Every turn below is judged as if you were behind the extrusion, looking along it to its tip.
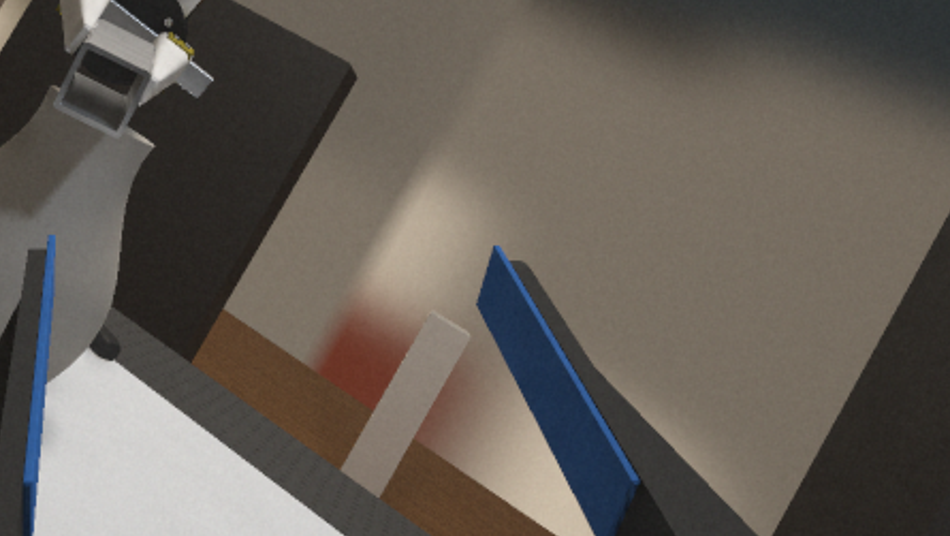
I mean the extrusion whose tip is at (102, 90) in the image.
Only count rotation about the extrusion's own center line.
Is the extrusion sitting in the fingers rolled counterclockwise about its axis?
No

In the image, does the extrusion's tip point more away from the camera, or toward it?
Toward
